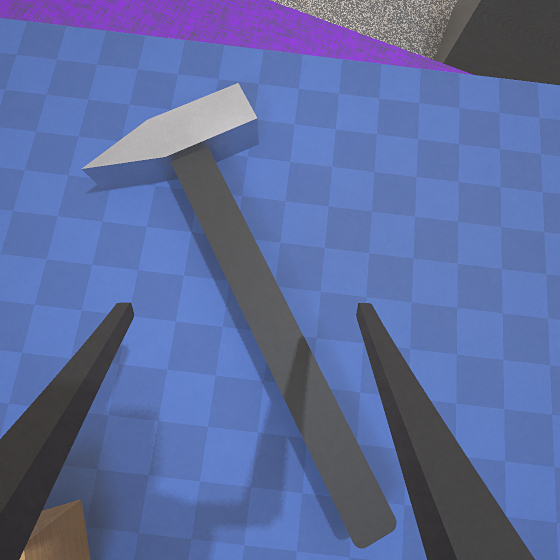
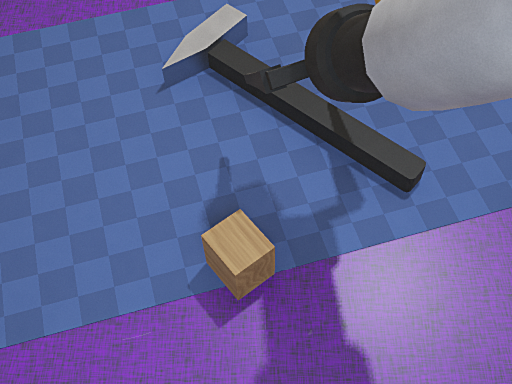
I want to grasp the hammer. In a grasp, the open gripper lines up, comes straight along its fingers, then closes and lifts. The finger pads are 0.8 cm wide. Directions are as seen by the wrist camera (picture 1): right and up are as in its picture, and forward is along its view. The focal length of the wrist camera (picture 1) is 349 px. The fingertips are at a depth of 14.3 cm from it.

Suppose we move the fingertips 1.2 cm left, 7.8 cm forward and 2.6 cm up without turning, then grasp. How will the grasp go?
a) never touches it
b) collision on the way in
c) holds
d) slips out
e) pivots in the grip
e
